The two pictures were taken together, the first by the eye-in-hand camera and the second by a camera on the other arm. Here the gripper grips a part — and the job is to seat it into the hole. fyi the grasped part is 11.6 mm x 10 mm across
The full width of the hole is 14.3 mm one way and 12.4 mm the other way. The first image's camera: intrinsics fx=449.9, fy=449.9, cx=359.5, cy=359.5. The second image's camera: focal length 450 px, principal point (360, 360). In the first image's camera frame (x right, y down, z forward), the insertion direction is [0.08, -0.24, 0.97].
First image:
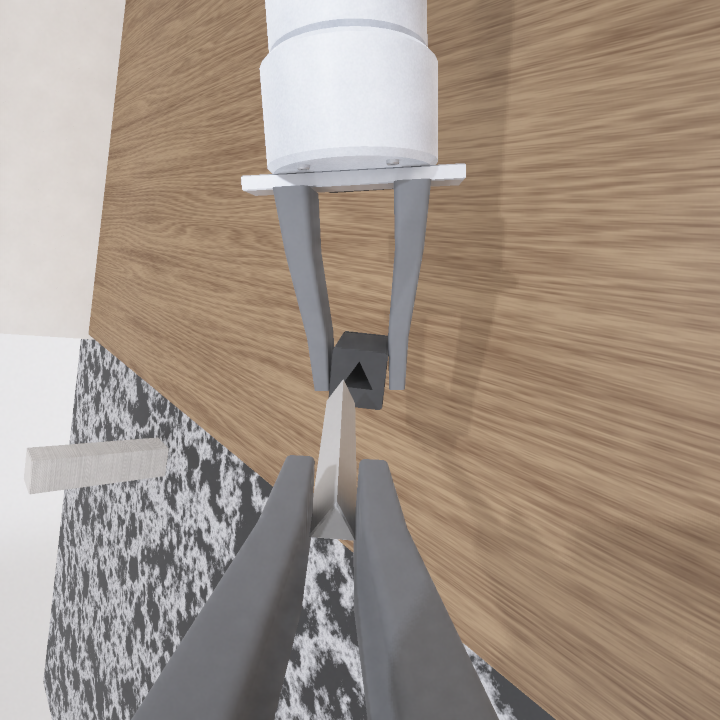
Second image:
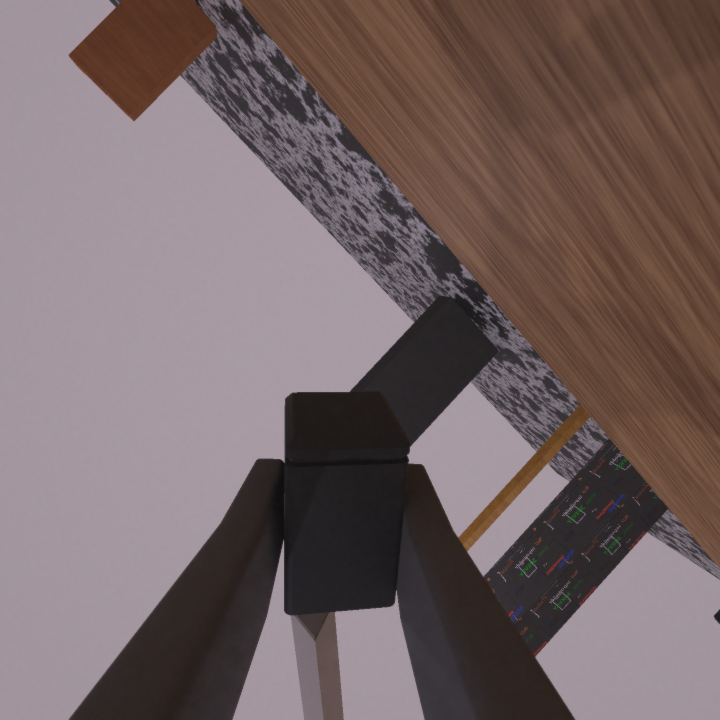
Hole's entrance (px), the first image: (357, 379)
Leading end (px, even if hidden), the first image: (341, 394)
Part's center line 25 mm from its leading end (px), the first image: (340, 419)
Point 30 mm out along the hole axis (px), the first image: (350, 402)
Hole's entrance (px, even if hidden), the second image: (335, 567)
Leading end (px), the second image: (312, 616)
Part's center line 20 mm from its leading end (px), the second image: (318, 670)
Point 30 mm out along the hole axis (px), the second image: (330, 660)
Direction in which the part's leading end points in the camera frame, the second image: [-0.04, -0.94, -0.35]
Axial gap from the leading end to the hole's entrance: 16.8 mm
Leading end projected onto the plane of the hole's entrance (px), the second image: (314, 562)
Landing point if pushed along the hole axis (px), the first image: (346, 382)

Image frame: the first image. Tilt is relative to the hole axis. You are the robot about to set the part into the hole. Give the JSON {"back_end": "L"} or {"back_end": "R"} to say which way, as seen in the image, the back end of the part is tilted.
{"back_end": "R"}

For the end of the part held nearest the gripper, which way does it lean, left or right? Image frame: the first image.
right

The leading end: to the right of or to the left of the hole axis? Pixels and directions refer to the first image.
Left

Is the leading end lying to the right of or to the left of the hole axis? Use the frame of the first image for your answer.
Left

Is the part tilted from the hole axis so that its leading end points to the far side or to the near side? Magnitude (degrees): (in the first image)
Near side, 1°

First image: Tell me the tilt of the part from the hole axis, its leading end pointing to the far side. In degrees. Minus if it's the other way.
-1

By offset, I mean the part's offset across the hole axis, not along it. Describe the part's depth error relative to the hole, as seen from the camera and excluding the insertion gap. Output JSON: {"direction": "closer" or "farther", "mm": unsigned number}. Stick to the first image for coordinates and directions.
{"direction": "farther", "mm": 2.9}

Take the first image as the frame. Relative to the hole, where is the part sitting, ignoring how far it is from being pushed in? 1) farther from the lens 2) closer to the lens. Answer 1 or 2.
1

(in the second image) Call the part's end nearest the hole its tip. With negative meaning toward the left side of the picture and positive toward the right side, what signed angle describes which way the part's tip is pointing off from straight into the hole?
-6°

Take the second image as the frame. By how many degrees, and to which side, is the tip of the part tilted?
6° to the left
